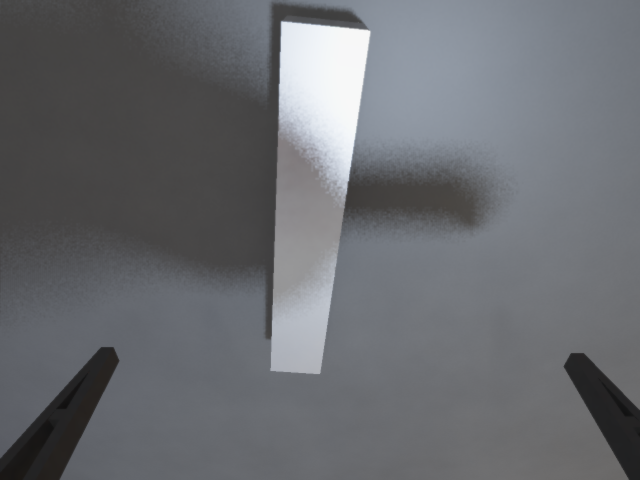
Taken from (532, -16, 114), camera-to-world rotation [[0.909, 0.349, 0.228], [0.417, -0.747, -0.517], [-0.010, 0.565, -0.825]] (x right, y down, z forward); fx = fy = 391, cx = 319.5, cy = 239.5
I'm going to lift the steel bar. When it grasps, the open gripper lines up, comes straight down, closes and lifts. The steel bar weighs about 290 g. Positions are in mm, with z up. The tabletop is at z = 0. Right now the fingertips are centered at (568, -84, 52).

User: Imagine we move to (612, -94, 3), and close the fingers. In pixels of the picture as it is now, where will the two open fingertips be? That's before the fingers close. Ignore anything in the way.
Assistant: (286, 299) and (570, 302)

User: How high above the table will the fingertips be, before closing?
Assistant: 3 mm

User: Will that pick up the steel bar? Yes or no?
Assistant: No
